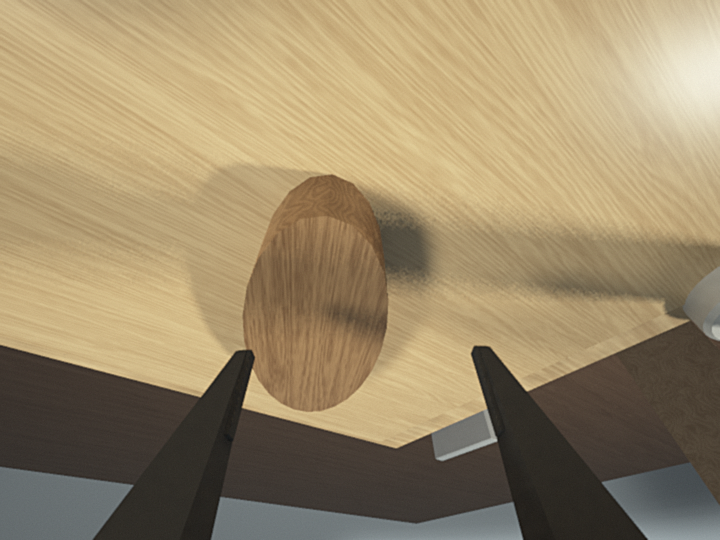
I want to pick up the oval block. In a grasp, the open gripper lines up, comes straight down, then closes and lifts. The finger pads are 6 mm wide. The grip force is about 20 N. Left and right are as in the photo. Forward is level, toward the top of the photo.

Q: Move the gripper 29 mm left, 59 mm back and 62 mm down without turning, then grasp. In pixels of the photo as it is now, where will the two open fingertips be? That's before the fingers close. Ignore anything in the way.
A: [252, 322] and [384, 319]

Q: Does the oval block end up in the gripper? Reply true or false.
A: true

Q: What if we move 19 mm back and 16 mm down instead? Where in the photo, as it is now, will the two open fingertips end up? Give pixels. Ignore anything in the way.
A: [270, 345] and [453, 342]

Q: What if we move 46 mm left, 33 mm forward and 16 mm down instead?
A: [124, 270] and [362, 266]

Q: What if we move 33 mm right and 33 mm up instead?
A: [327, 435] and [592, 431]

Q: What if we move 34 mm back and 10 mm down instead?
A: [273, 372] and [450, 369]

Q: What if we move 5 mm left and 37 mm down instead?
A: [261, 288] and [442, 284]
